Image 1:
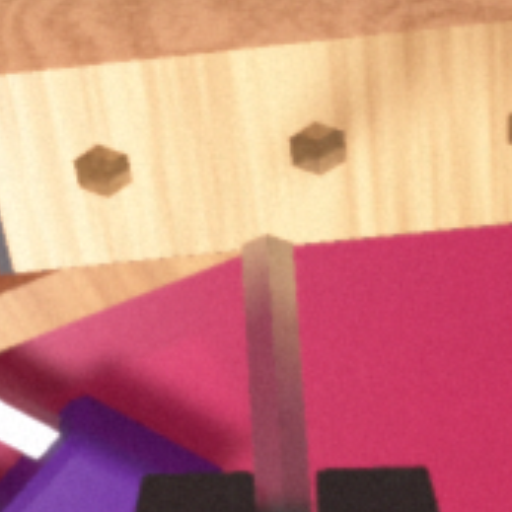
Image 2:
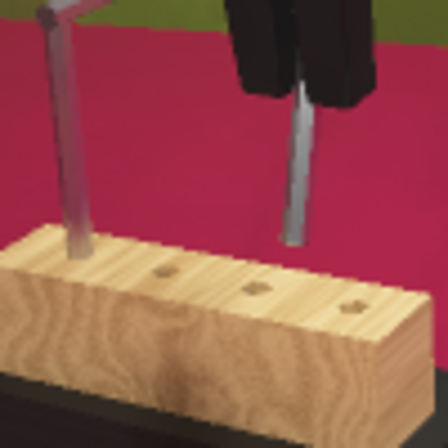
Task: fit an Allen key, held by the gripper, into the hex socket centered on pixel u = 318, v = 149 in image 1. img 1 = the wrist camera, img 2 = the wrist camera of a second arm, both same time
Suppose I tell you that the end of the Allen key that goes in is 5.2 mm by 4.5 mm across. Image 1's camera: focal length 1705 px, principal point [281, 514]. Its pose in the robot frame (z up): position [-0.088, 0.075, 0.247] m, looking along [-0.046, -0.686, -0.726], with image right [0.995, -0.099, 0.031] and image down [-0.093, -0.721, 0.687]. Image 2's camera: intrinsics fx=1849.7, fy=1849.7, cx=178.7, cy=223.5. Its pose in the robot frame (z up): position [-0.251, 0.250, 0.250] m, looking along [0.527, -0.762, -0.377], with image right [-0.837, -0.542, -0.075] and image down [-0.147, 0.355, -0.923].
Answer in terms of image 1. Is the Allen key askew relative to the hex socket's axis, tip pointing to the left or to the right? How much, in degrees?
1° left

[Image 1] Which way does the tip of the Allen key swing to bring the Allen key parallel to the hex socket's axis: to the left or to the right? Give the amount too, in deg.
1° right

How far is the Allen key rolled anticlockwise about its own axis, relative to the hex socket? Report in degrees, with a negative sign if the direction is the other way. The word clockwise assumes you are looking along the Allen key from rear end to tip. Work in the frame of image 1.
-4

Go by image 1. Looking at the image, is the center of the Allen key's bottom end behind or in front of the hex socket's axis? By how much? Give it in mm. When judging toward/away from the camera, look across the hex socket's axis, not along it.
5.3 mm behind

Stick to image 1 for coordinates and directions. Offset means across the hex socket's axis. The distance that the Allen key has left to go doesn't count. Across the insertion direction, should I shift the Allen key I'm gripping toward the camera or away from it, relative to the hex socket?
I should shift it toward the camera.

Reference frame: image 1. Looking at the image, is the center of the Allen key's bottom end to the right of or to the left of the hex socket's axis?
Left

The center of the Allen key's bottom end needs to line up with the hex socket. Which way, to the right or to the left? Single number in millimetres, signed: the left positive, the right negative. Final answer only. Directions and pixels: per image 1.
-5.2

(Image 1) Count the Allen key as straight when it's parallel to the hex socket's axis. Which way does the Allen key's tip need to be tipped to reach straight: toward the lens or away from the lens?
Away from the lens, by 16°.

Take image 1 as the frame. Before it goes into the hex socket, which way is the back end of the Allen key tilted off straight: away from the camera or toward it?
The back end is tilted 16° away from the camera.
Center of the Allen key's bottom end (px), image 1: [266, 249]
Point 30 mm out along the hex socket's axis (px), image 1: [336, 354]
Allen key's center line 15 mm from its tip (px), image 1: [275, 388]
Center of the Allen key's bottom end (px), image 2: [294, 244]
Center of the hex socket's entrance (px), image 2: [256, 288]
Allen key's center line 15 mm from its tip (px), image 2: [302, 161]
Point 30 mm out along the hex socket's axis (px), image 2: [246, 131]
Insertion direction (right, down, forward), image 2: [0.08, 0.92, 0.38]
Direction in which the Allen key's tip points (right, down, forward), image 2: [-0.08, 0.99, 0.15]
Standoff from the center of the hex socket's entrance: 7.5 mm
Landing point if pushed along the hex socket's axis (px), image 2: [296, 282]
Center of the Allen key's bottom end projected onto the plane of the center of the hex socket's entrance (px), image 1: [264, 203]

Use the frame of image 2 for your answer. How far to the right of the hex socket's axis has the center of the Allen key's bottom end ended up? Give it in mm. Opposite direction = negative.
7.3

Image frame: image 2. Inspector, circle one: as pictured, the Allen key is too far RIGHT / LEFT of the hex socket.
Right

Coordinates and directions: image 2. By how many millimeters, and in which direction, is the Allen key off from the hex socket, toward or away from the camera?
1.5 mm away from the camera

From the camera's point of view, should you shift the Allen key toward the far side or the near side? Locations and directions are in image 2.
The near side
